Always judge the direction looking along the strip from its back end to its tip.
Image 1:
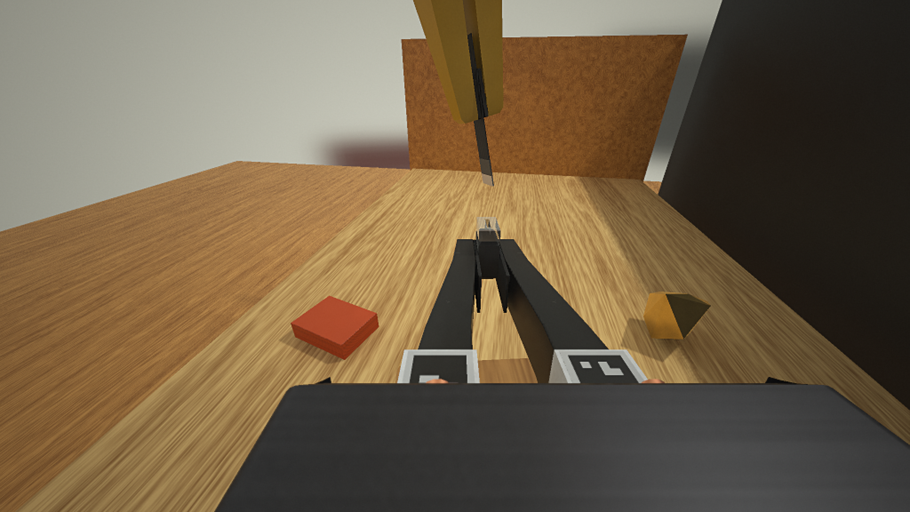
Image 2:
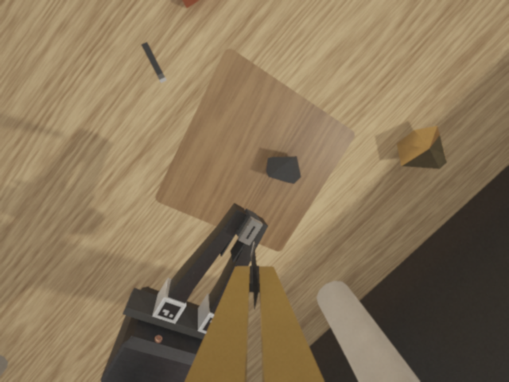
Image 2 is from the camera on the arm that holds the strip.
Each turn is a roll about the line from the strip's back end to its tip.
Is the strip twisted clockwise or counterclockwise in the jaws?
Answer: Clockwise
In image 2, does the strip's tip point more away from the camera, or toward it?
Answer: Away
